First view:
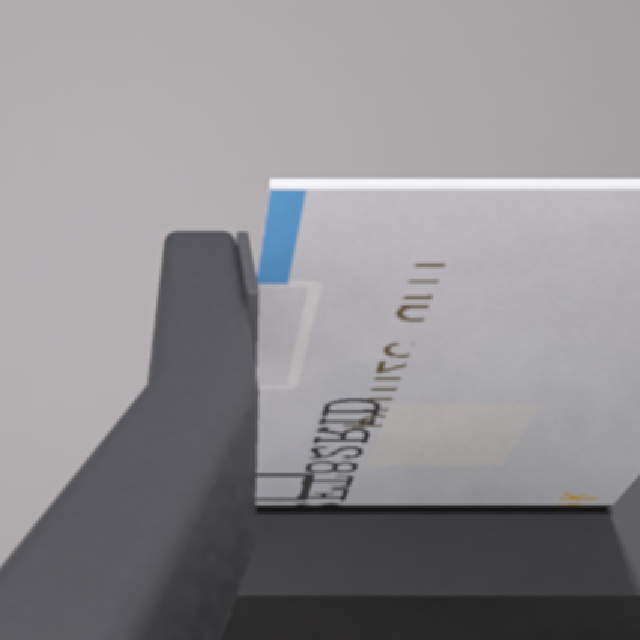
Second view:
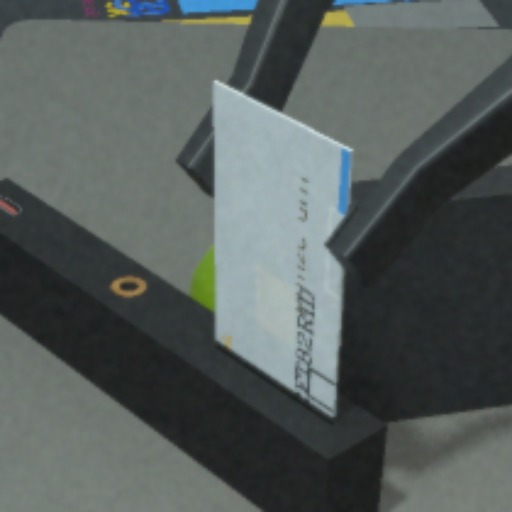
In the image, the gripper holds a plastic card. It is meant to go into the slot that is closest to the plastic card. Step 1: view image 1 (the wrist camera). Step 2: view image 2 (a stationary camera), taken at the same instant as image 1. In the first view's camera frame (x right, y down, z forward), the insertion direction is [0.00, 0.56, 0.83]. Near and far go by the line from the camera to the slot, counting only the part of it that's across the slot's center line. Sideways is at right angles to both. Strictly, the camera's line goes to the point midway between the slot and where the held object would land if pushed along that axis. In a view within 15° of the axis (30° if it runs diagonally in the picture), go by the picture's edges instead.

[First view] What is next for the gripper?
It's lined up and straight, so guide it straight in.
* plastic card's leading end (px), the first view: [416, 501]
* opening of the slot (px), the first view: [414, 507]
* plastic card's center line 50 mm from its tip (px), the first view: [493, 353]
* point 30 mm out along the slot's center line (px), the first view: [455, 429]
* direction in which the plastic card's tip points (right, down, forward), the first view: [0.00, 0.56, 0.83]
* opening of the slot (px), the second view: [272, 383]
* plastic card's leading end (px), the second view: [273, 376]
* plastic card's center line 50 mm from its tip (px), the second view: [277, 234]
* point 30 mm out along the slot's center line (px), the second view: [275, 301]
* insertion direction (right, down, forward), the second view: [-0.02, 0.72, 0.69]
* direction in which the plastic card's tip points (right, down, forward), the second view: [-0.02, 0.72, 0.69]
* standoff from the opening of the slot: 2 mm
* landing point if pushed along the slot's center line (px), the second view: [273, 383]
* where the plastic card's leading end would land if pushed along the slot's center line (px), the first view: [414, 507]
